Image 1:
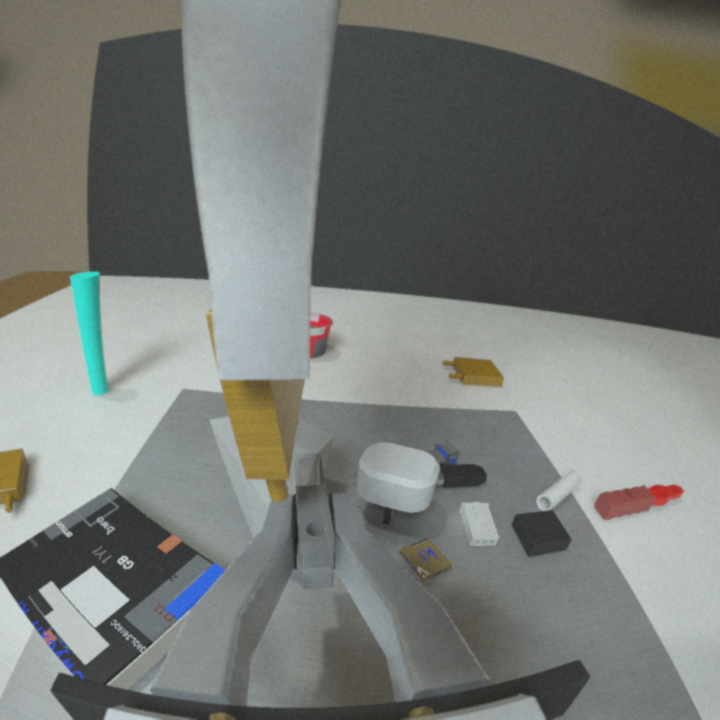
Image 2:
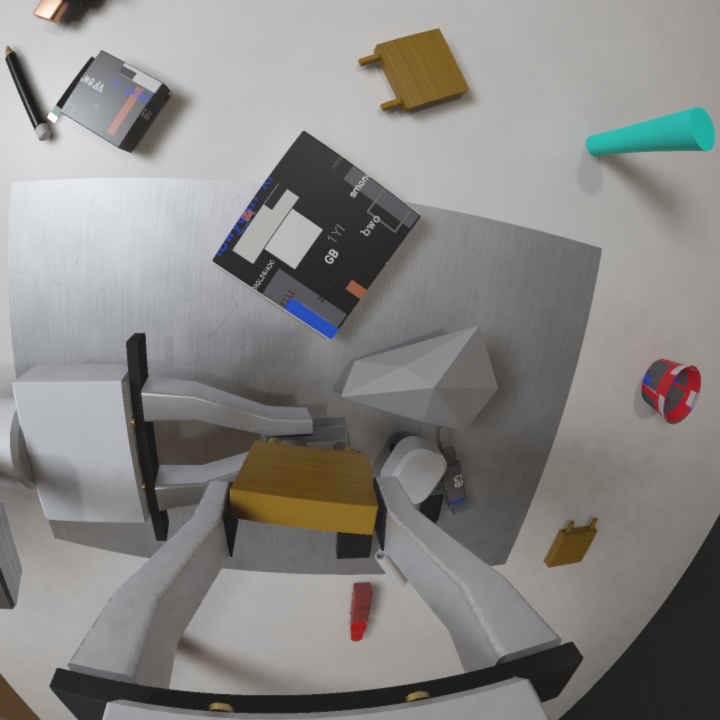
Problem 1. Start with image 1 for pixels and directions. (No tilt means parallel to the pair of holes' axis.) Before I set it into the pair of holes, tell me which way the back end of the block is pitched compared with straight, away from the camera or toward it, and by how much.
Toward the camera by 5°
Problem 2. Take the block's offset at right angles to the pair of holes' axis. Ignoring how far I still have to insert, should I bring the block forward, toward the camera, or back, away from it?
I should bring it forward.
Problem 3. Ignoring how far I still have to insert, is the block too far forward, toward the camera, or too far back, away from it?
It's too far back.
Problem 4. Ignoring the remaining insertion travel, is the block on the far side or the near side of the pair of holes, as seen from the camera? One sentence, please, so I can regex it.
It is on the far side.
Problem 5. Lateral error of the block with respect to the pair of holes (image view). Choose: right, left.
Left
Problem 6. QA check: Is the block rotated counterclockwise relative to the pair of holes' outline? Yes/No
No
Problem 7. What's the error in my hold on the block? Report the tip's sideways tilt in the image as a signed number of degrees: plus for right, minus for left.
6°
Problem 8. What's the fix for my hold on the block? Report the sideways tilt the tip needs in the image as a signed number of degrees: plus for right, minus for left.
-6°
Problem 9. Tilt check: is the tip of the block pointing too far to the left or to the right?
right
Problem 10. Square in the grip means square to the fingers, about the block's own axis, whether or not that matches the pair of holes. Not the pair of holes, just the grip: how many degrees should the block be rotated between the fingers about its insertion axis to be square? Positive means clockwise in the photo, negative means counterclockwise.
-7°
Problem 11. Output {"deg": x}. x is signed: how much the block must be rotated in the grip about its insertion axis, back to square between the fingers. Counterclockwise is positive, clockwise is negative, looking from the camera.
{"deg": 7}
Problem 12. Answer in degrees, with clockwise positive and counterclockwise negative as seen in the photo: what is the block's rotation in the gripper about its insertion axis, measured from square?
+7°
